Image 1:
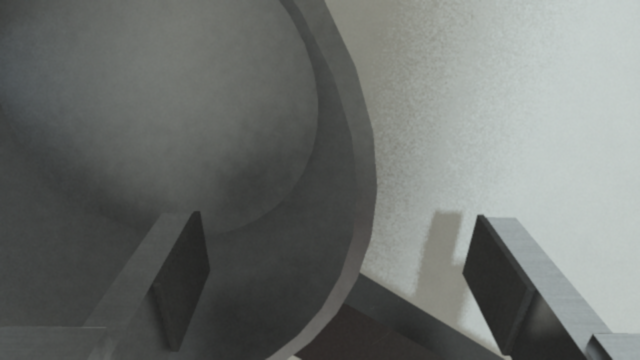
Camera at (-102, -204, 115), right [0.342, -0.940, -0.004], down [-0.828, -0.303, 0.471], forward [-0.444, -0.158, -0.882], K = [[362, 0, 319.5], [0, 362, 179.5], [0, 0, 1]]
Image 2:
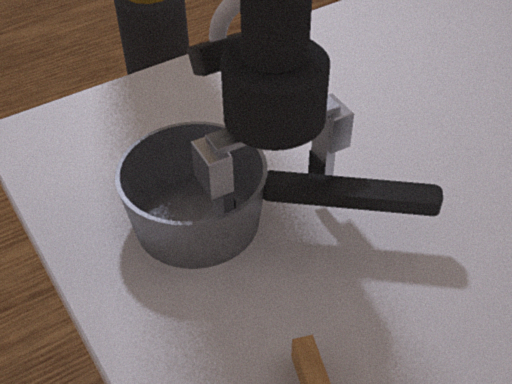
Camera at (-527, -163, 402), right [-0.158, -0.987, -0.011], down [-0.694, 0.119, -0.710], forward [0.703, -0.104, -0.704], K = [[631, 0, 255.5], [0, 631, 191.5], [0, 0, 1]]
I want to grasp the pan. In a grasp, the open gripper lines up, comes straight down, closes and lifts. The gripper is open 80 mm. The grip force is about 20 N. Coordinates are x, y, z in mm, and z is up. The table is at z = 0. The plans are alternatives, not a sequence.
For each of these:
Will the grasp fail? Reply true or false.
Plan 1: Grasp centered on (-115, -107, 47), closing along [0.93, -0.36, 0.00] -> true
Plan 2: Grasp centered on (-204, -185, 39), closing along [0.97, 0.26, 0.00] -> false
